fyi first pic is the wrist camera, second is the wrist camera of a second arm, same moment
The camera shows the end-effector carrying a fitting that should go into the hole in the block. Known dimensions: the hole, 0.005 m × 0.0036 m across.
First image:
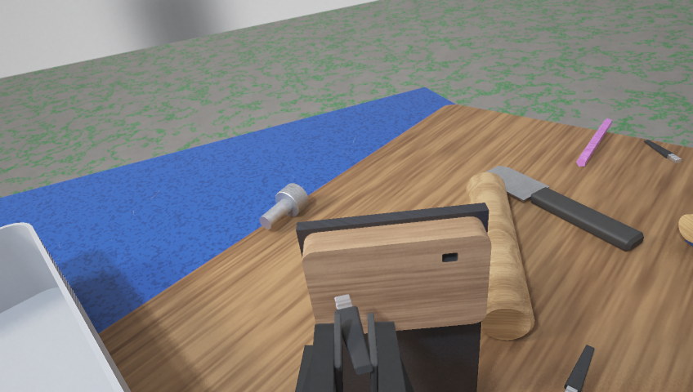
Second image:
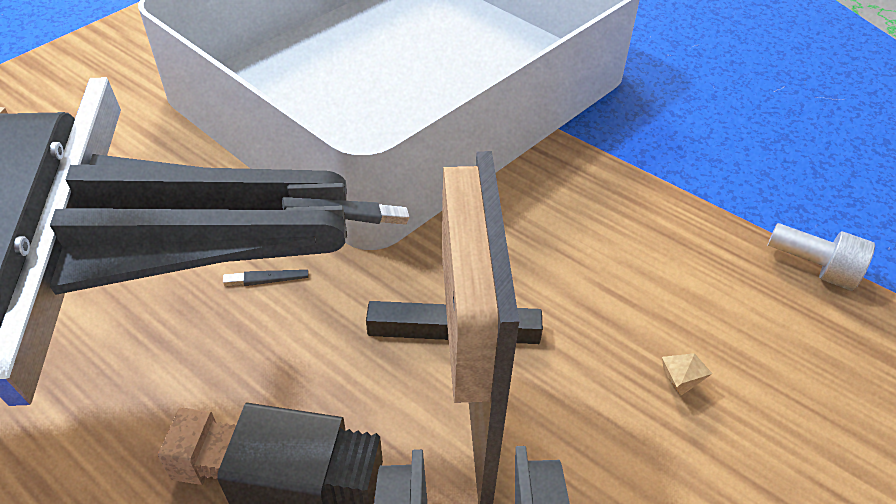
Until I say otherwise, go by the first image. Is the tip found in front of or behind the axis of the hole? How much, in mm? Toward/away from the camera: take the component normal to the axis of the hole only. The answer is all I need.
0.5 mm behind

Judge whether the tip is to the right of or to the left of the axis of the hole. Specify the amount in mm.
34.9 mm left

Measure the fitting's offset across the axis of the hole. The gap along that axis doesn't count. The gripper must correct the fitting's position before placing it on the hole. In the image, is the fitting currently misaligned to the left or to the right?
To the left

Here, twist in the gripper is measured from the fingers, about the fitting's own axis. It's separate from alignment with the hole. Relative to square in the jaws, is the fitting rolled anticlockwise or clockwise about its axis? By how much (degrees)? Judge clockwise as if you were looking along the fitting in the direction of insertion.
7.0° anticlockwise

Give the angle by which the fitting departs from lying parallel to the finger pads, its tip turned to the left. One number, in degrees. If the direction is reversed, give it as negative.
8.1

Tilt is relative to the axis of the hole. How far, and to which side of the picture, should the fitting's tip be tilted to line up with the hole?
10.9° to the right

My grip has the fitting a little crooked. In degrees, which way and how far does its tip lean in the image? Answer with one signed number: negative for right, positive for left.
10.9°

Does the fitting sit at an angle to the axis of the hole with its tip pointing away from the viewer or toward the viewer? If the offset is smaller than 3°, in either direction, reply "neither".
Away

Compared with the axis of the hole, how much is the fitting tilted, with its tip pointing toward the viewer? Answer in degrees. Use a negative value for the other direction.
-19.6
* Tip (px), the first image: (342, 300)
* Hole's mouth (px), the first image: (450, 257)
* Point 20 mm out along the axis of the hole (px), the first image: (465, 304)
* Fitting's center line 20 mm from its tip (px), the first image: (352, 333)
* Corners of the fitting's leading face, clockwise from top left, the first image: (334, 296), (349, 293), (350, 303), (336, 306)
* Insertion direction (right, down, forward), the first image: [-0.01, -0.55, 0.84]
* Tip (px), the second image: (406, 215)
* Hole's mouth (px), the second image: (453, 301)
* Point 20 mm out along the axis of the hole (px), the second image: (376, 304)
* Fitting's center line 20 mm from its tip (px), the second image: (340, 209)
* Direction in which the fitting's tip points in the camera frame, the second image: [0.91, 0.07, 0.42]
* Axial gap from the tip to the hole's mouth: 11.4 mm
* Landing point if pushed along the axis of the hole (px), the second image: (445, 214)
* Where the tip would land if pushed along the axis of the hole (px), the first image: (342, 274)

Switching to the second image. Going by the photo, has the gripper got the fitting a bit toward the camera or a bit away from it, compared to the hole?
A bit away from the camera, 25.2 mm.

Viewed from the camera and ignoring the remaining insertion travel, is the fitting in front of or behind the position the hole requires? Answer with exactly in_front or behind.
behind

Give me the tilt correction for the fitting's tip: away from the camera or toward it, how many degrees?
Toward the camera, 21.6°

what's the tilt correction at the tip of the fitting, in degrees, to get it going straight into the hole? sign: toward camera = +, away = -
+21.6°
